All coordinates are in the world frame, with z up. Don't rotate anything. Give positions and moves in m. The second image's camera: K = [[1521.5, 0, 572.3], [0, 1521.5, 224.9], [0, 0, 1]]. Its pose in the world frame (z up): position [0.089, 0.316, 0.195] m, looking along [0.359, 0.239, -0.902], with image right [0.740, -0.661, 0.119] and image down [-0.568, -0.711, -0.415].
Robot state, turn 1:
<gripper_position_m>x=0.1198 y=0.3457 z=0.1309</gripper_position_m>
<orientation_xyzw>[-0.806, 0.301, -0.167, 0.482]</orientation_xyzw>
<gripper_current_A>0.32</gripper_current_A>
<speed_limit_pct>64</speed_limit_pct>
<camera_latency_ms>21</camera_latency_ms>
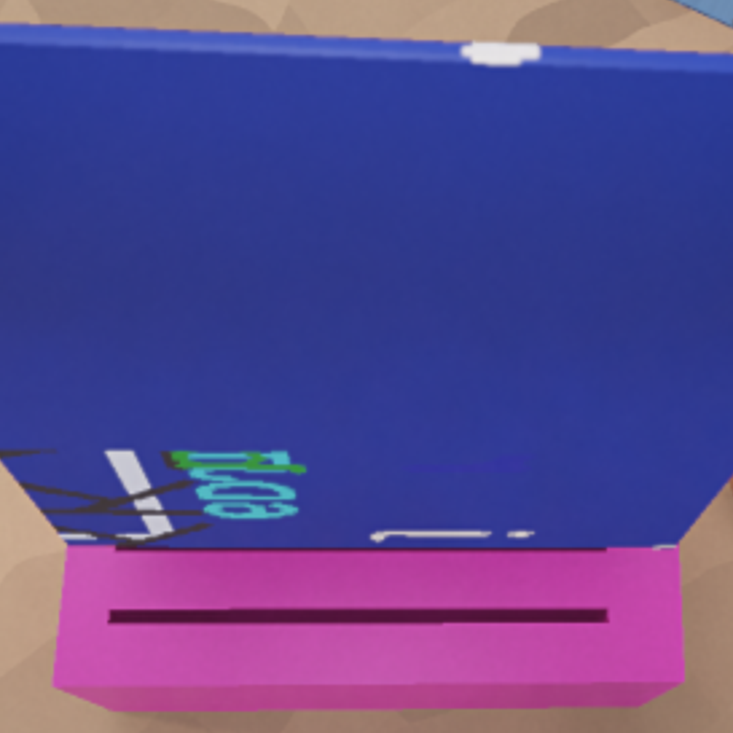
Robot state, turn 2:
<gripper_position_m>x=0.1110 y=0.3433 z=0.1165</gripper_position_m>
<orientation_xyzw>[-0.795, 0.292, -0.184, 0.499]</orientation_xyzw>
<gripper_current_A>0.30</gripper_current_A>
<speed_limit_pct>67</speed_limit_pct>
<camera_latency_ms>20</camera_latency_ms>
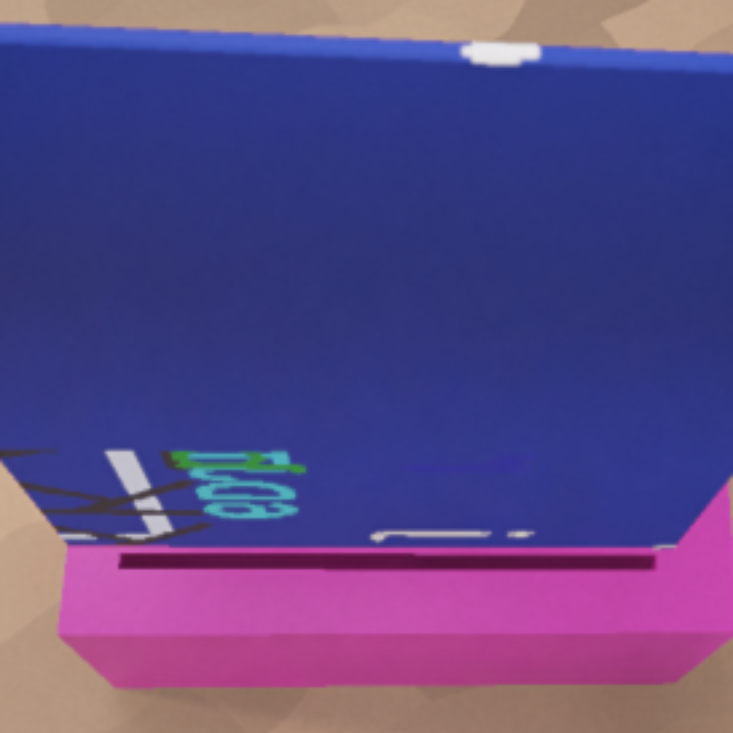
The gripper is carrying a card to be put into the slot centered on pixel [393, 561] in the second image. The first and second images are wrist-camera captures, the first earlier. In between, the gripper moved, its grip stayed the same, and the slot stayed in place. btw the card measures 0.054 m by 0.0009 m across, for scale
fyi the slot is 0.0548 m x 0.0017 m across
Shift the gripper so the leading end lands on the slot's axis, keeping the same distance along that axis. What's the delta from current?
x=0.0028 y=0.0010 z=0.0000
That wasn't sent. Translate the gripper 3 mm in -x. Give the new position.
x=0.1080 y=0.3433 z=0.1165
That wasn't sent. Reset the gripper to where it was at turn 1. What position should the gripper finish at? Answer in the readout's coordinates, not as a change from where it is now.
x=0.1198 y=0.3457 z=0.1309
